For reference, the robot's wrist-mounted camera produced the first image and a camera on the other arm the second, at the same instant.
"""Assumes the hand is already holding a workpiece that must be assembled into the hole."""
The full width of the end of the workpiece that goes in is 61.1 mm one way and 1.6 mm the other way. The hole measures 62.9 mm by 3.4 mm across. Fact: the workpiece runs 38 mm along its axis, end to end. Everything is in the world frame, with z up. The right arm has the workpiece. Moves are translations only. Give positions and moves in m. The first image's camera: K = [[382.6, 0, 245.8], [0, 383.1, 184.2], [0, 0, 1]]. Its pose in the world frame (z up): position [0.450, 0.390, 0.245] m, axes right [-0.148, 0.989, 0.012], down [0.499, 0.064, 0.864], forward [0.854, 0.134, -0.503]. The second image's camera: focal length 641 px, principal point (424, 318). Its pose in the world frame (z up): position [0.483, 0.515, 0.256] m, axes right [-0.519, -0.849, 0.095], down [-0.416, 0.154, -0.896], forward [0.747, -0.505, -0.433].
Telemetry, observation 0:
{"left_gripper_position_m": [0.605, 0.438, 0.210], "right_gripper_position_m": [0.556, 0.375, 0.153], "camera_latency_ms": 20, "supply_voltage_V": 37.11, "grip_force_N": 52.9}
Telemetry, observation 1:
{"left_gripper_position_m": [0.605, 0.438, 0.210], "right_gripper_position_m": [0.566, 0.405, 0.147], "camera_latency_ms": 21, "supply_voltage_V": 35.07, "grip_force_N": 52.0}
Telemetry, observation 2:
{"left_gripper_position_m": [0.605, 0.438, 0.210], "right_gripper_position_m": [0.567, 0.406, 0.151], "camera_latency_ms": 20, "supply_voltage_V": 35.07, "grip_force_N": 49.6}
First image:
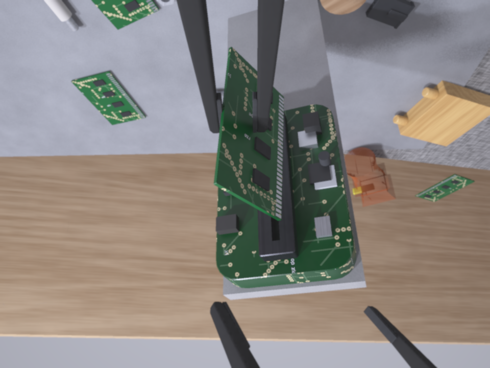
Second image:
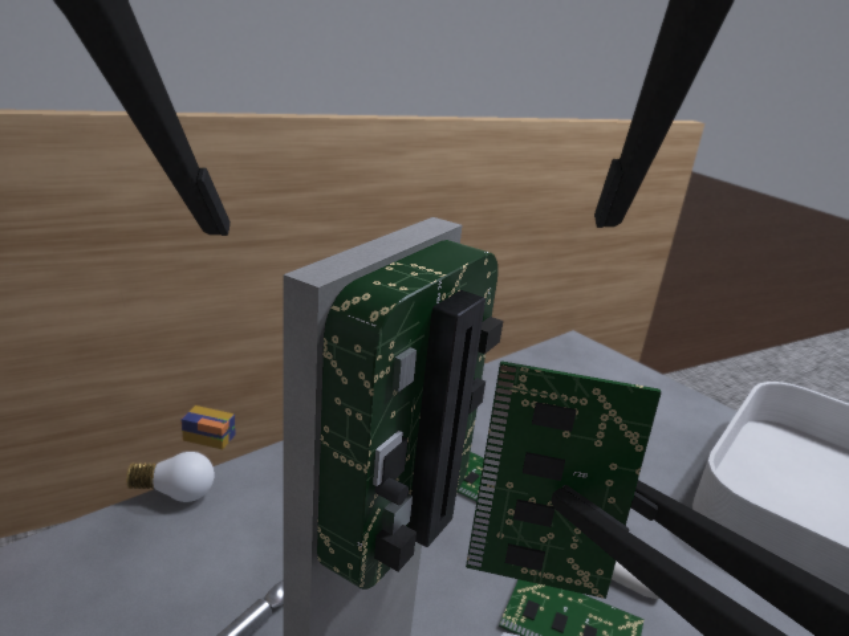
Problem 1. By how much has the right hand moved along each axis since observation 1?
[0.001, 0.001, 0.004]

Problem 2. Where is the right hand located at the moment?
[0.567, 0.406, 0.151]

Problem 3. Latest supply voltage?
35.07 V
